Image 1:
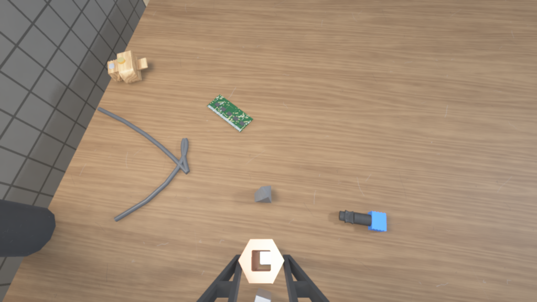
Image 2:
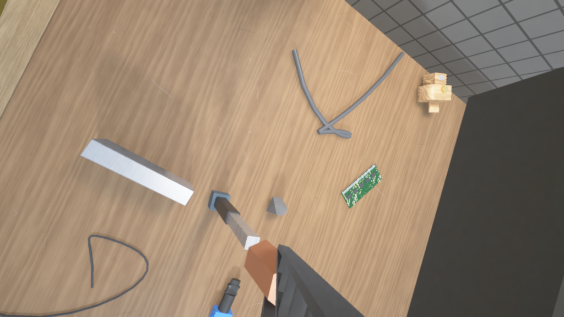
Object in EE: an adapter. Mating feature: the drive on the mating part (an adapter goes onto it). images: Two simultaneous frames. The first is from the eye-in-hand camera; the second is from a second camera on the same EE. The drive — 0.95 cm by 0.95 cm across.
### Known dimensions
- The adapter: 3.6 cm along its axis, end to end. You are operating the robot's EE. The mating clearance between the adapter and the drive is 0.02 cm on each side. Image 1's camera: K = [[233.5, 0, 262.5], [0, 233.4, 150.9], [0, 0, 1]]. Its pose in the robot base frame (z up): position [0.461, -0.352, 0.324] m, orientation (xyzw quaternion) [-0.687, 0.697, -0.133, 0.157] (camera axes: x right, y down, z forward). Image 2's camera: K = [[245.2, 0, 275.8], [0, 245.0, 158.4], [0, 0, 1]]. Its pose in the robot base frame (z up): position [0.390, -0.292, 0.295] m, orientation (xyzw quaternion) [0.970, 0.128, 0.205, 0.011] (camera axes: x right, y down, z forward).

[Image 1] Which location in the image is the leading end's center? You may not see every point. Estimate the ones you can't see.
x=266, y=260
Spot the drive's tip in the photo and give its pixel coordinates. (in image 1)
x=266, y=256
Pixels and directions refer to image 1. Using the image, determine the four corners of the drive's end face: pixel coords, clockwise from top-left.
x=260, y=249, x=273, y=249, x=273, y=264, x=260, y=264
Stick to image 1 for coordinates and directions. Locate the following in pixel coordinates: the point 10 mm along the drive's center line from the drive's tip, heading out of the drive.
x=266, y=257
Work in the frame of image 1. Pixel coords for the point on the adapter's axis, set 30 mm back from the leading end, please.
x=262, y=260
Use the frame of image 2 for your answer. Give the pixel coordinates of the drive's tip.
x=252, y=243
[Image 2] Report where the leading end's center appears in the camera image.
x=261, y=257
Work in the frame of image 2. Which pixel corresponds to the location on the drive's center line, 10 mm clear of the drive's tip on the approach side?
x=256, y=249
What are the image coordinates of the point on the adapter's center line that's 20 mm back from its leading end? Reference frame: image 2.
x=275, y=272
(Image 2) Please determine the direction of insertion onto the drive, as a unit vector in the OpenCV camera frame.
[-0.40, -0.07, 0.92]
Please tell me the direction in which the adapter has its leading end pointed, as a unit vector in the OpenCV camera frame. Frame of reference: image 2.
[-0.43, -0.03, 0.90]
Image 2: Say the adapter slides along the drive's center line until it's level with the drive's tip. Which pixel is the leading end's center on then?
x=250, y=243
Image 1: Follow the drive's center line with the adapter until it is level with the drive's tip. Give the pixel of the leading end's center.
x=266, y=259
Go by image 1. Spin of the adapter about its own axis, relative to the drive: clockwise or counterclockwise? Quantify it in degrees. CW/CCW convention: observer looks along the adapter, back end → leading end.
0°
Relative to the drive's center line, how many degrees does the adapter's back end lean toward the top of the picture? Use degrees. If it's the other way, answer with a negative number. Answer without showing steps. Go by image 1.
1
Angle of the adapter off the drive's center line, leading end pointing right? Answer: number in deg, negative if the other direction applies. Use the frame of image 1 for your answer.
3
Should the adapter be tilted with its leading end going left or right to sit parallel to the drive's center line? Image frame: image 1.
left
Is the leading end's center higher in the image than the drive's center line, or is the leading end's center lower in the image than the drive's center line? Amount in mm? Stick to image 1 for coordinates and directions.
lower, 1.7 mm
